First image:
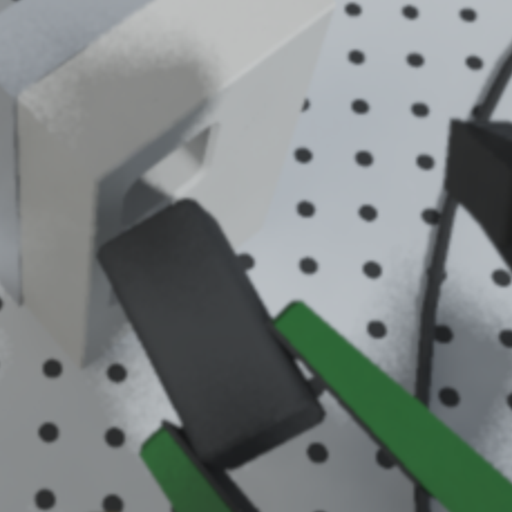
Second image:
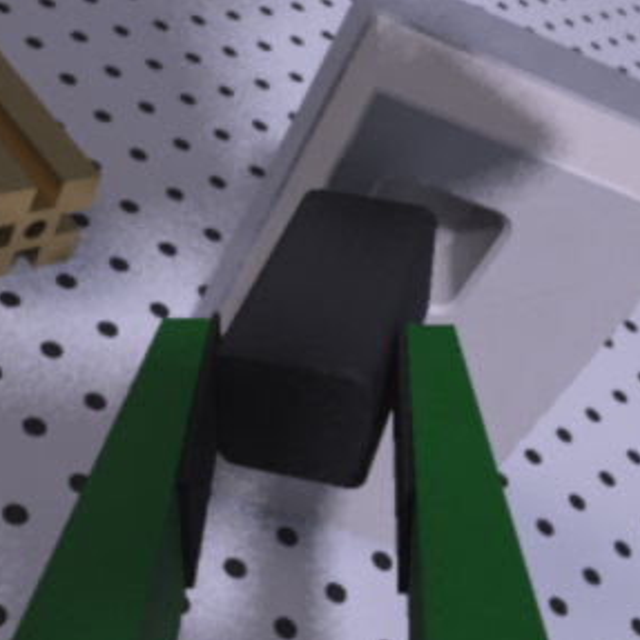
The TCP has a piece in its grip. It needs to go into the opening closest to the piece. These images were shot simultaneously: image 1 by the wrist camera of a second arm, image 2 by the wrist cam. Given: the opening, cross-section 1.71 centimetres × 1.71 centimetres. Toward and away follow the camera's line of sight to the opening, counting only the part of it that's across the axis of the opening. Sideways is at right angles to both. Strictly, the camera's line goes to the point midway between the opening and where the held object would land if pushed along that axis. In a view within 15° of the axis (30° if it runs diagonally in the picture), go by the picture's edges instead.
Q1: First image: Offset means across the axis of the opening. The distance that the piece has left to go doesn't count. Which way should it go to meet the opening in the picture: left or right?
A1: Right
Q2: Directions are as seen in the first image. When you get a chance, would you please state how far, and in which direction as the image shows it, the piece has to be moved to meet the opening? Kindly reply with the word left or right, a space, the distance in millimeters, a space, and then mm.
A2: right 6.8 mm
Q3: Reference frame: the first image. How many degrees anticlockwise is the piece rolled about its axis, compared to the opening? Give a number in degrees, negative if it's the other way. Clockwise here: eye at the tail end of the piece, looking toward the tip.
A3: +24
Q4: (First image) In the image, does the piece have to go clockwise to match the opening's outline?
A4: Yes.
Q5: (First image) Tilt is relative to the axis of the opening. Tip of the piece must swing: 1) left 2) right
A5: 1
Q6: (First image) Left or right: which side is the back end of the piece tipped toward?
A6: Left
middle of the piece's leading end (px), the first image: (155, 234)
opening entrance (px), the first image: (169, 181)
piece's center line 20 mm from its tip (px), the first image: (220, 355)
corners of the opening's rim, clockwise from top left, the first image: (129, 187), (217, 121), (205, 175), (122, 237)
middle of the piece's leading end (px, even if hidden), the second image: (368, 252)
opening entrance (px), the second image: (419, 248)
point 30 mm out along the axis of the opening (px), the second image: (426, 420)
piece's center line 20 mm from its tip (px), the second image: (323, 348)
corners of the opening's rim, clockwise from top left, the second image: (389, 174), (512, 222), (447, 314), (330, 272)
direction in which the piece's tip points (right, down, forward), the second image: [0.26, -0.60, 0.76]
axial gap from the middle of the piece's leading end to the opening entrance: 5.4 mm
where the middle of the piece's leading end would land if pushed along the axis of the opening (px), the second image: (368, 224)
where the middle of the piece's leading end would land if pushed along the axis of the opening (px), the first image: (131, 208)
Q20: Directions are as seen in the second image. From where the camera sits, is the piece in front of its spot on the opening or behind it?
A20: in front
